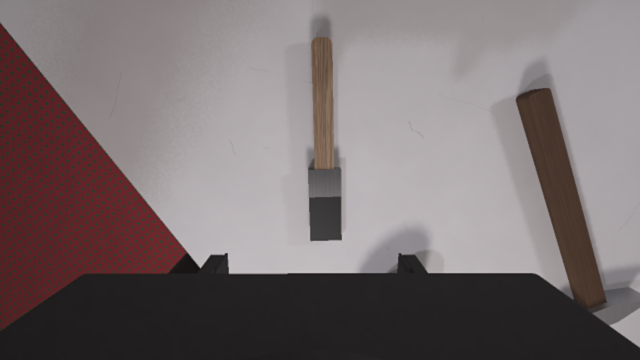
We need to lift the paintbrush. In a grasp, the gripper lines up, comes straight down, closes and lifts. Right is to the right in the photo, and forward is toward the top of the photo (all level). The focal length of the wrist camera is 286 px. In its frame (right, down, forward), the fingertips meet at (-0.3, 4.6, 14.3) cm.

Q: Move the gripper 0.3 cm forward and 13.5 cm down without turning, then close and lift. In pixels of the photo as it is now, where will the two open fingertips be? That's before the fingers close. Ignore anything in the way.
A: (270, 193) and (357, 193)

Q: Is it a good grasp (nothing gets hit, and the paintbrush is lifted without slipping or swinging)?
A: Yes.
